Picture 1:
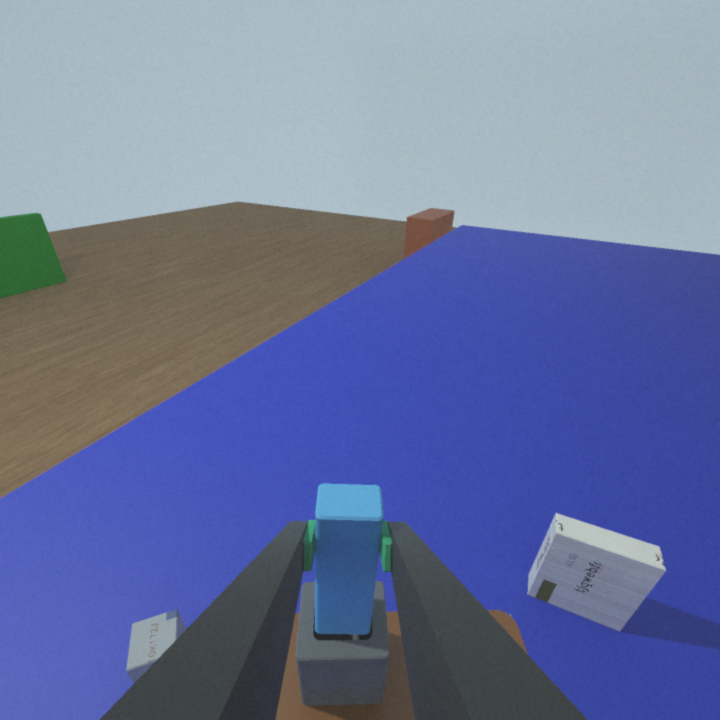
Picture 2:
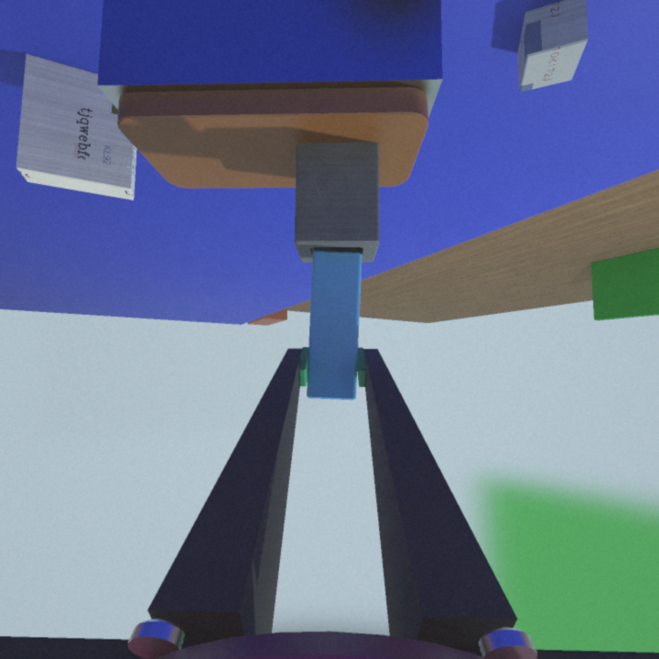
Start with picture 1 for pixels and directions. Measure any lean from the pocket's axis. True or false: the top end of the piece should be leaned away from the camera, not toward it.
False

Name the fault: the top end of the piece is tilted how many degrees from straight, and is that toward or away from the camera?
4 degrees away from the camera

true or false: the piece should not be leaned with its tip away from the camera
false

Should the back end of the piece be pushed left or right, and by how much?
Left, 2°

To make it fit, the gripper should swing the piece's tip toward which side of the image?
Right
